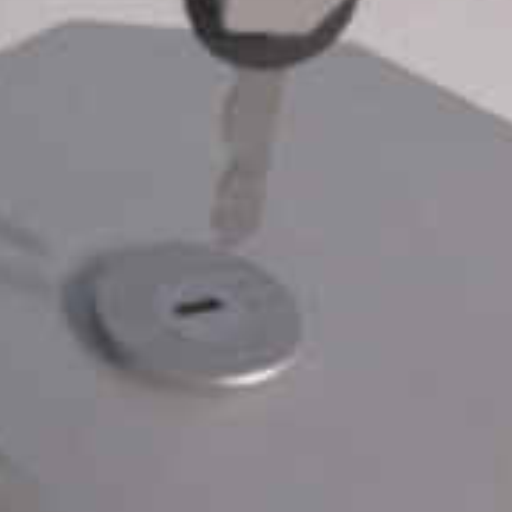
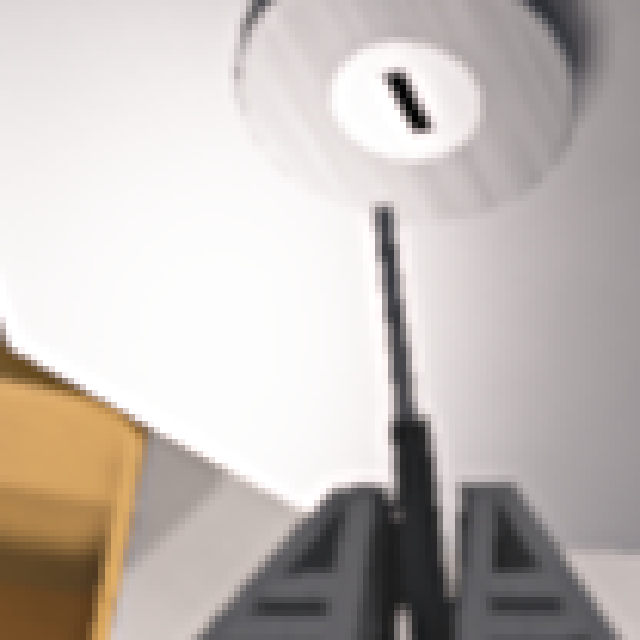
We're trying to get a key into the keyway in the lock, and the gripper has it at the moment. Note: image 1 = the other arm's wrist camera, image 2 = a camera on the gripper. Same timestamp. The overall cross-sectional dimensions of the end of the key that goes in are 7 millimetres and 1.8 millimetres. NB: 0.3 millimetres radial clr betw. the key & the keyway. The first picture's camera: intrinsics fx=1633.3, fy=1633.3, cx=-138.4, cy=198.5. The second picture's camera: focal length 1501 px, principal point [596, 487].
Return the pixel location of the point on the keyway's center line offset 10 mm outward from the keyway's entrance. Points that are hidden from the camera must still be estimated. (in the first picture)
[212, 253]
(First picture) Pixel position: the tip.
[228, 244]
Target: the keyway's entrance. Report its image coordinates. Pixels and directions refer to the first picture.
[198, 307]
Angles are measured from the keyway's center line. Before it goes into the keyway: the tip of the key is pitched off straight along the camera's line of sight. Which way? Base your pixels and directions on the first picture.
Toward the lens
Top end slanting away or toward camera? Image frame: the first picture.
away
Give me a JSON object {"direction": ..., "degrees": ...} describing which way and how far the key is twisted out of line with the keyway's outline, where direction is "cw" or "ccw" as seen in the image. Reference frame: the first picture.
{"direction": "cw", "degrees": 21}
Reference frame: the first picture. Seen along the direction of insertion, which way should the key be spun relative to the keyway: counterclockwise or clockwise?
It should be spun counterclockwise.
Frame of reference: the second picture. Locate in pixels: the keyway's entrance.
[408, 102]
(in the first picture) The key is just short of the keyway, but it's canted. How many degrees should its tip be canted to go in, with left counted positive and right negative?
+5°
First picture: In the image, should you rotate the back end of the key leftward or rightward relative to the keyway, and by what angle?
Rightward, 5°
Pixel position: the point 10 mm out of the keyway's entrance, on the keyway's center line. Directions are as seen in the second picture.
[400, 178]
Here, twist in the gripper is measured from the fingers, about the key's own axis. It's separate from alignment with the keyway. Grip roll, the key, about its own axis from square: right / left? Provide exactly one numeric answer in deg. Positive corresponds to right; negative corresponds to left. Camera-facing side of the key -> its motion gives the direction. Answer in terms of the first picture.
-3
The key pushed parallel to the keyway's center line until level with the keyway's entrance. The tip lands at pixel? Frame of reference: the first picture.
[209, 314]
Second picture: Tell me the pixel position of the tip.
[383, 212]
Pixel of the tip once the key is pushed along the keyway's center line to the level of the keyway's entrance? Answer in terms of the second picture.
[393, 113]
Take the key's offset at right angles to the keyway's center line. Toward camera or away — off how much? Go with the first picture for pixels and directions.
1 mm toward the camera.
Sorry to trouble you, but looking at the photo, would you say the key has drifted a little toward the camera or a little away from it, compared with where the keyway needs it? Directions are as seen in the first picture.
toward
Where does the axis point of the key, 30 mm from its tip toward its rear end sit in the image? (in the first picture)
[261, 44]
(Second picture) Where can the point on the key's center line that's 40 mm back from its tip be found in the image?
[425, 597]
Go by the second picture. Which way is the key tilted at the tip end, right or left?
Left
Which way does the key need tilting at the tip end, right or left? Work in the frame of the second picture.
Right
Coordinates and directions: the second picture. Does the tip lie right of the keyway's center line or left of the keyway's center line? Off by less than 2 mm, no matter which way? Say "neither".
neither
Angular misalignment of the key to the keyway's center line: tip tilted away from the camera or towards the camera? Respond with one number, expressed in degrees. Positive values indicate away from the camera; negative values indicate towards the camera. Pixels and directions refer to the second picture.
3
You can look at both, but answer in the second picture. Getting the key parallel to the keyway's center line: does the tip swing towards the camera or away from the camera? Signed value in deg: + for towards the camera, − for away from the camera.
3
